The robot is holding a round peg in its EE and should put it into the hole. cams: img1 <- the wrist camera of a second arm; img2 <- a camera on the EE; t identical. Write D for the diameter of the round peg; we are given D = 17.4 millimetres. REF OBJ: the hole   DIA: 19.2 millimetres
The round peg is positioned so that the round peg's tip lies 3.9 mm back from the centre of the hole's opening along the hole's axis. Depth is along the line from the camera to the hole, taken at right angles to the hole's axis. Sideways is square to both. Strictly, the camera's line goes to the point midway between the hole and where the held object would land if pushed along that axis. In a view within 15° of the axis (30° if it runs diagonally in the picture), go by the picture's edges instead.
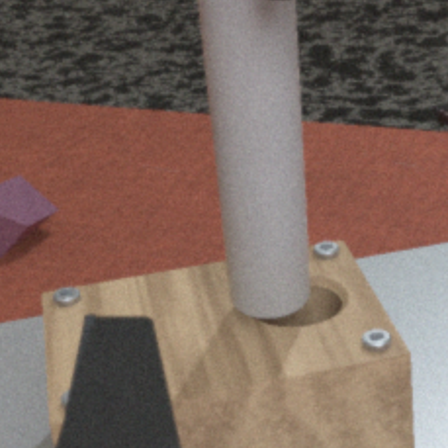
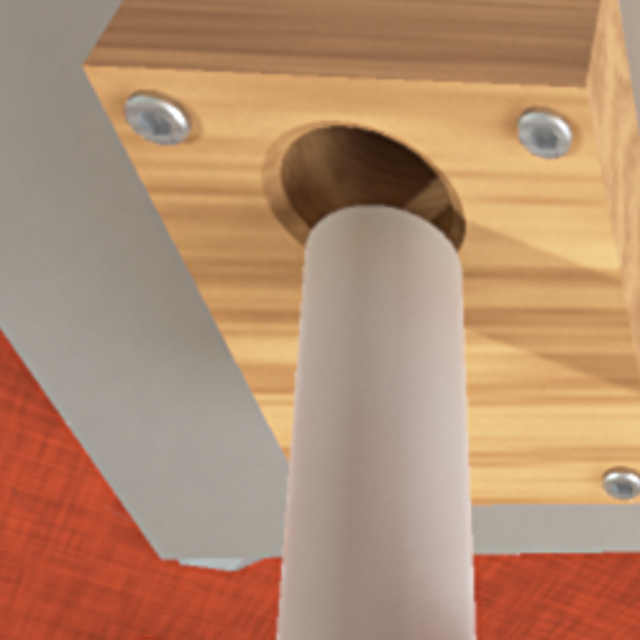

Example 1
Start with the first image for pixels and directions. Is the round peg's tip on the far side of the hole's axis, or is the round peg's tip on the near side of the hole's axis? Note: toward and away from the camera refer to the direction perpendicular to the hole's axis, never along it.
near side
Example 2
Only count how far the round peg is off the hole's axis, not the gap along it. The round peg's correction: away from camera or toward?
Away from the camera.
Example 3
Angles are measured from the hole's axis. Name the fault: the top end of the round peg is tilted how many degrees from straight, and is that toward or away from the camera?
9 degrees toward the camera
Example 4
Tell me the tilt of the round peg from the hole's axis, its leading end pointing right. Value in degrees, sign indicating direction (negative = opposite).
-1
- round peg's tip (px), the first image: (270, 292)
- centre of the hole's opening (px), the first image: (297, 300)
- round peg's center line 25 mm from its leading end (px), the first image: (262, 195)
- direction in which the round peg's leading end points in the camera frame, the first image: [0.03, 0.80, 0.60]
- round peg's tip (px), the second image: (385, 265)
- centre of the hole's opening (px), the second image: (366, 204)
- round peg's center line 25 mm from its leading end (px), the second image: (383, 401)
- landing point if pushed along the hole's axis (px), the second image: (391, 246)
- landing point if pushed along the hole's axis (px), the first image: (271, 307)
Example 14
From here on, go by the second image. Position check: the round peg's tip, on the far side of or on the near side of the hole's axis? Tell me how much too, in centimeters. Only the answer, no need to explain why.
far side, 0.48 cm
